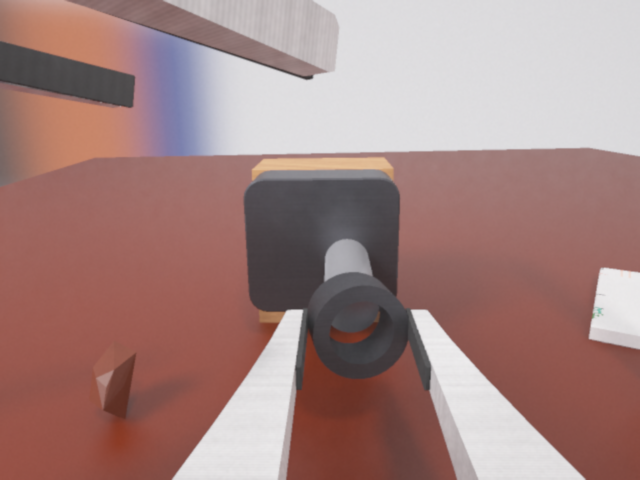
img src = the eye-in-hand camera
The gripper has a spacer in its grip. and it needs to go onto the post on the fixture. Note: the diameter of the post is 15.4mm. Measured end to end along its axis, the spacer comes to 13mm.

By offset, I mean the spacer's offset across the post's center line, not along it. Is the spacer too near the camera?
No
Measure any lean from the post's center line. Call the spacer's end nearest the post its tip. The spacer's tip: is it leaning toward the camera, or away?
away
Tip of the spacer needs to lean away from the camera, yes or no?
No
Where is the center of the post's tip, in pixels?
(351, 307)
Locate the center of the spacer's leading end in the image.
(350, 315)
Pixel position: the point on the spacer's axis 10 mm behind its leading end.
(359, 328)
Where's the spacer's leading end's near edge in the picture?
(346, 272)
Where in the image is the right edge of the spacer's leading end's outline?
(393, 308)
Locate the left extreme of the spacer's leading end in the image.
(306, 321)
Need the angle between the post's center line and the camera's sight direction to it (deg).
23.9 degrees
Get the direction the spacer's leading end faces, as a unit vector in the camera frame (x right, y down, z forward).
[-0.15, -0.19, 0.97]
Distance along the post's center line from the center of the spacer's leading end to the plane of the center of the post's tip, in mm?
2 mm
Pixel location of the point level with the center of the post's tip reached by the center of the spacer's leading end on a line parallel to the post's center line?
(350, 311)
